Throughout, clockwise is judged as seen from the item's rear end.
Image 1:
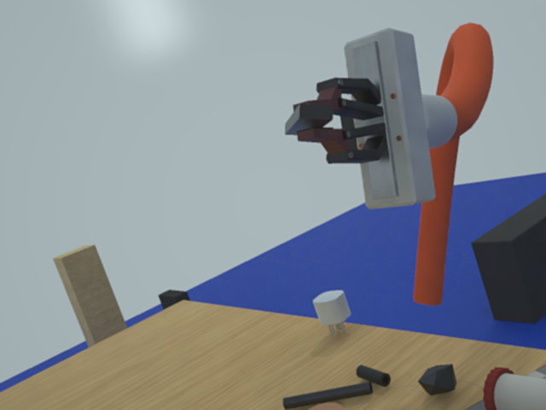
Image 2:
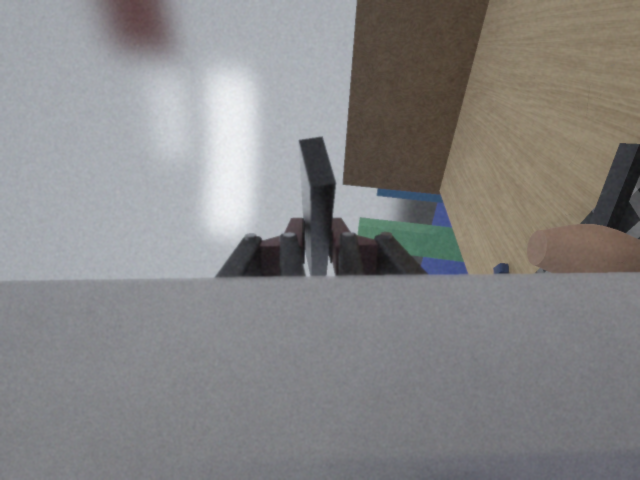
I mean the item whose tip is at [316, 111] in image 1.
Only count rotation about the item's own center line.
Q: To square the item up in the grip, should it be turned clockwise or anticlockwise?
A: clockwise

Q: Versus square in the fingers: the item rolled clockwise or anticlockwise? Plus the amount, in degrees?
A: anticlockwise, 10.6°

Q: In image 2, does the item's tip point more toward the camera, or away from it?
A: away
